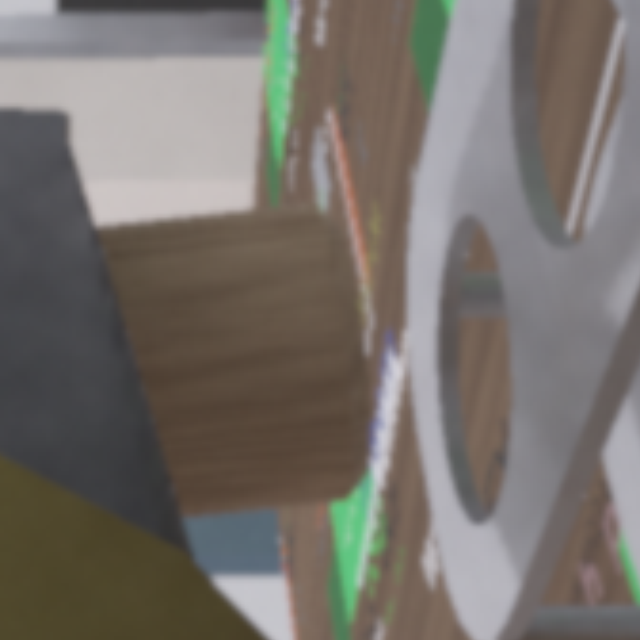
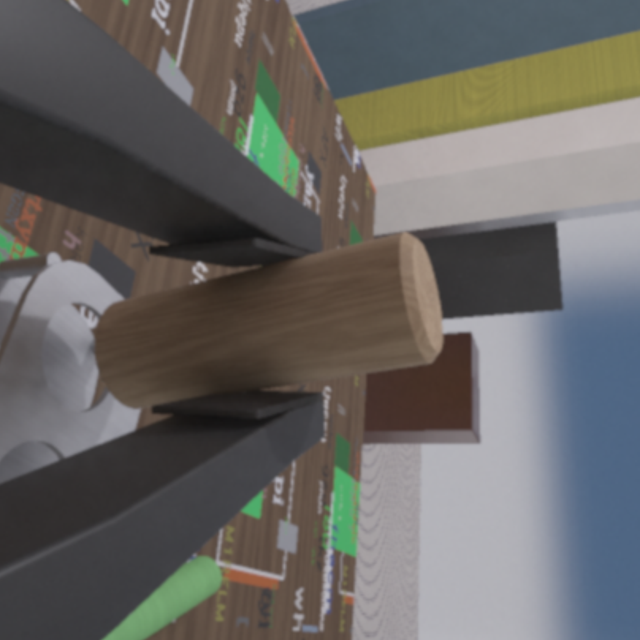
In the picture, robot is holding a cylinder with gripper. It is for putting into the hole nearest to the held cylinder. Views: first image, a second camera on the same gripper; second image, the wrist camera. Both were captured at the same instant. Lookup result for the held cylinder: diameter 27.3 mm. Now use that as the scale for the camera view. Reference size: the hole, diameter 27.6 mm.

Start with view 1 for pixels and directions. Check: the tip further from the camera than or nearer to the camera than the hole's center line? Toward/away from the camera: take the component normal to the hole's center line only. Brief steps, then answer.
View 1: tip at (349, 348), hole at (470, 368)
View 2: tip at (125, 355), hole at (81, 357)
Let g be the gap along the axis, d the offset away from view 1's camera, and s the offset downward in view 1
s ≈ -1.9 mm
In view 1 it looks 10.8 mm out along the axis: 0.97 g + 0.23 d = 10.8
In view 2 it looks 10.4 mm out along the axis: 0.76 g + 0.6 d - 0.24 s = 10.4
Solving: g = 10.3 mm, d = 3.5 mm
So: further
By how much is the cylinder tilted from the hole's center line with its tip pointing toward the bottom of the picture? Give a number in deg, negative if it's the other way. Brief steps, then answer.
Tip at (349, 348)
10 mm back along its center line: (240, 359)
If it were straight, that would be at (240, 349)
The difference has a component of 10.3 px toward the bottom of the picture
At about 10.96 px/mm, that's 10.3 / 10.96 = 0.9 mm
Its rear end leans asin(0.9 / 10) = 5° that way, so its tip points toward the top of the picture
So: -5
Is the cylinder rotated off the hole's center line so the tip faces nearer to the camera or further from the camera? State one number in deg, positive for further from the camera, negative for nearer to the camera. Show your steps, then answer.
If it were straight, the cylinder would be seen about 81° from end-on
It's seen about 83° from end-on
Its rear end leans 83 - 81 = 2° further from the camera, so its tip points nearer to the camera
So: -2
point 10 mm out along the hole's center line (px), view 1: (358, 369)
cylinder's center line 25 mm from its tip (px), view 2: (211, 338)
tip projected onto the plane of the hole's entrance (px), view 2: (92, 357)
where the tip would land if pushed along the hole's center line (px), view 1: (460, 347)
